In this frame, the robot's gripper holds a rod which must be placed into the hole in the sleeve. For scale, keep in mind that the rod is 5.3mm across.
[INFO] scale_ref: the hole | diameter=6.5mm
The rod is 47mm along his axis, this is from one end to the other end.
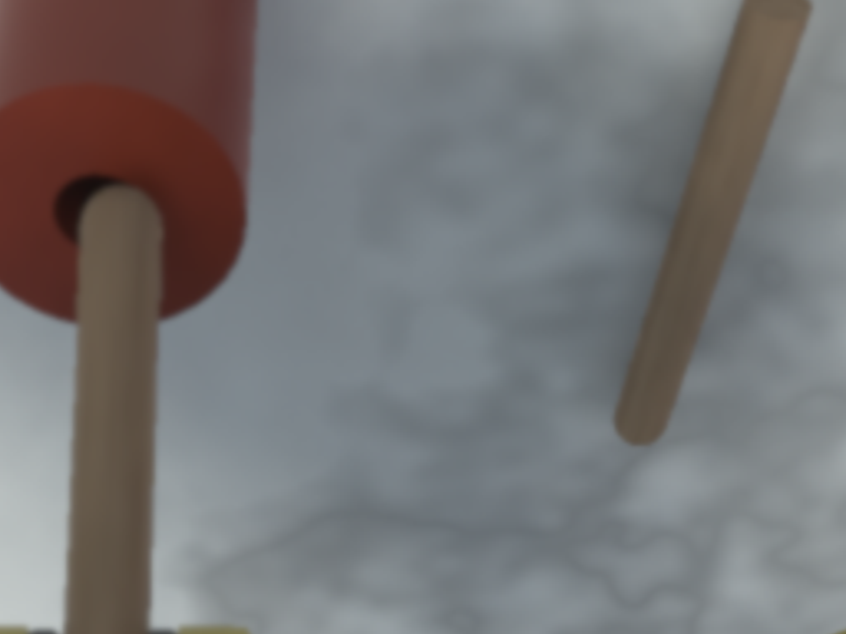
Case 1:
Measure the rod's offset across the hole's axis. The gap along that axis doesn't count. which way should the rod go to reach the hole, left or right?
left
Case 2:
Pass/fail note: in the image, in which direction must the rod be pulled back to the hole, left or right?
Left
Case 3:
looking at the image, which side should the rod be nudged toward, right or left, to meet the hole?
left
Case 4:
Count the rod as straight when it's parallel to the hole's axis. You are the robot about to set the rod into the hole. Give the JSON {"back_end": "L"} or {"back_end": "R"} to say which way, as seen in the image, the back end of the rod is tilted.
{"back_end": "R"}
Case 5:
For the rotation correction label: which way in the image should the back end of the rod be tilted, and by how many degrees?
Left, 4°
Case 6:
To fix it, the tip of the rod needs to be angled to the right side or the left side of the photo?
It needs to be angled to the right side.
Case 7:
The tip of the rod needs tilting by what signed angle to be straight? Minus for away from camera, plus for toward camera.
-17°
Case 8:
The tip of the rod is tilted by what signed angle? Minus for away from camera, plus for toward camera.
+17°
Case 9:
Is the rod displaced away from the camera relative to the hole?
No
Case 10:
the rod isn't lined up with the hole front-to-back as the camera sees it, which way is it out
forward, toward the camera
